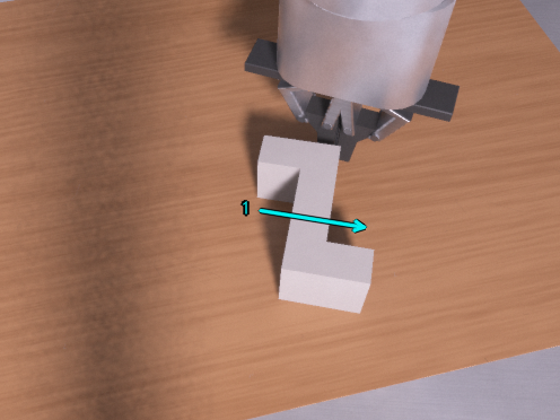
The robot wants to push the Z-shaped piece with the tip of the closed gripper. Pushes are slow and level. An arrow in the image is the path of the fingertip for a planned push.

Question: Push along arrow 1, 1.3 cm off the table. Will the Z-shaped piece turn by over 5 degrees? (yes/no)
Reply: yes
